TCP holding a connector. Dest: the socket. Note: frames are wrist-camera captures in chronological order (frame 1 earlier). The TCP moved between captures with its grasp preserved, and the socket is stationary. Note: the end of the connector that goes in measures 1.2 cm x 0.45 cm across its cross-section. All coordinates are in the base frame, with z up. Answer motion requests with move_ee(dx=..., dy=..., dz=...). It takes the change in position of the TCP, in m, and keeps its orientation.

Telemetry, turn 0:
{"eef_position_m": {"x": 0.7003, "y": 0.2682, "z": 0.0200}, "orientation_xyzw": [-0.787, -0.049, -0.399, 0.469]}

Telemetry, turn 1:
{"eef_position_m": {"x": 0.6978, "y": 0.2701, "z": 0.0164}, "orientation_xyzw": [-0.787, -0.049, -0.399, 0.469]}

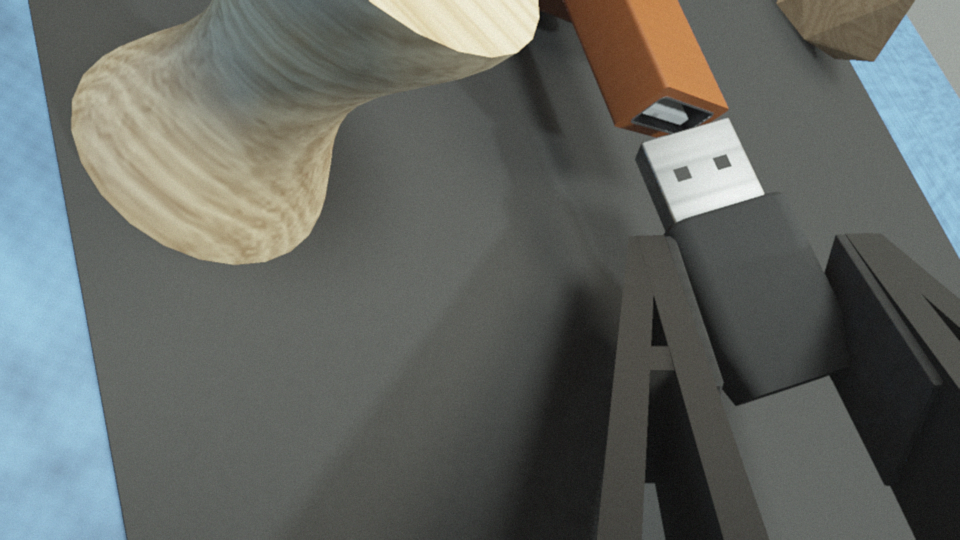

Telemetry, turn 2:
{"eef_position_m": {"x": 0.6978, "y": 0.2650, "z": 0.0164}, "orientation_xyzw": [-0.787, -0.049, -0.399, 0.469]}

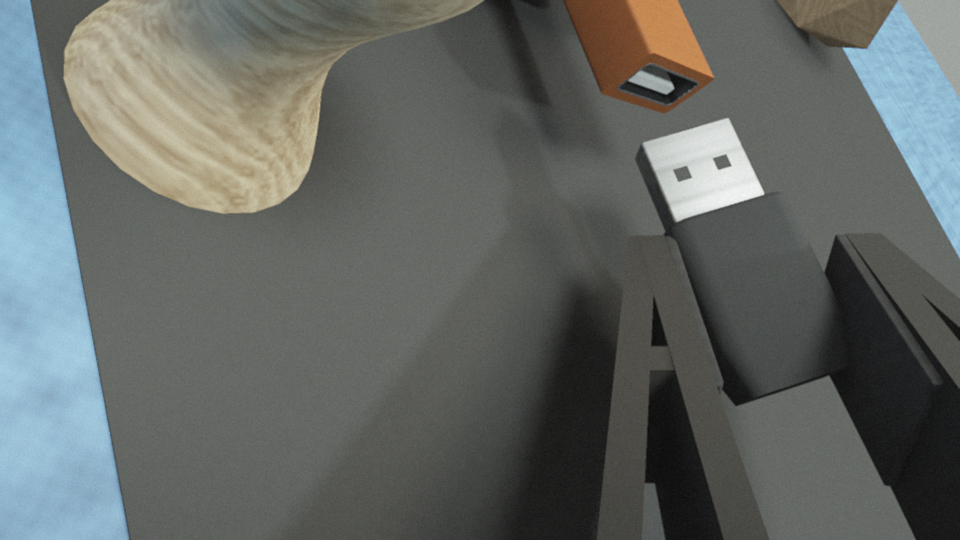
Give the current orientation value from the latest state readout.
[-0.787, -0.049, -0.399, 0.469]

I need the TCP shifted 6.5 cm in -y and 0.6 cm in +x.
move_ee(dx=0.0060, dy=-0.0650, dz=0.0000)
